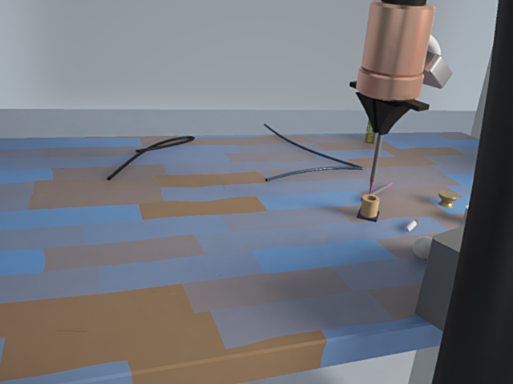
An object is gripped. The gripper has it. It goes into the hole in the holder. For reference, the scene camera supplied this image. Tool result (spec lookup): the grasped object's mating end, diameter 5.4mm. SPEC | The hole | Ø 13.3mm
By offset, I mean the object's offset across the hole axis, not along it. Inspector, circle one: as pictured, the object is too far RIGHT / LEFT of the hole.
Left
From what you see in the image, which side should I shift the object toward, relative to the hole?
The right
